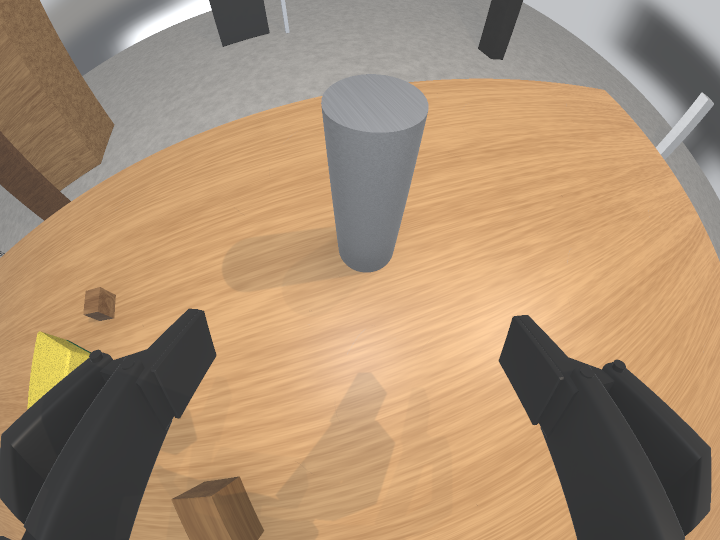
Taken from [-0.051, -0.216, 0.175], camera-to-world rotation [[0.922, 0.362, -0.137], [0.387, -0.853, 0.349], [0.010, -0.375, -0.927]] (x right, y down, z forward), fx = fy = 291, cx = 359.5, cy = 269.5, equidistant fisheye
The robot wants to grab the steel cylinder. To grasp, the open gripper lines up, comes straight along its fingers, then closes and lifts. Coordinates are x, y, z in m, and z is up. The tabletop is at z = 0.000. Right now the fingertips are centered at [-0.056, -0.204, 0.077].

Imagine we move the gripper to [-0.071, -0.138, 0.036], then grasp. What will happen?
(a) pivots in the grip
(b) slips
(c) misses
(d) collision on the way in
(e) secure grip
e
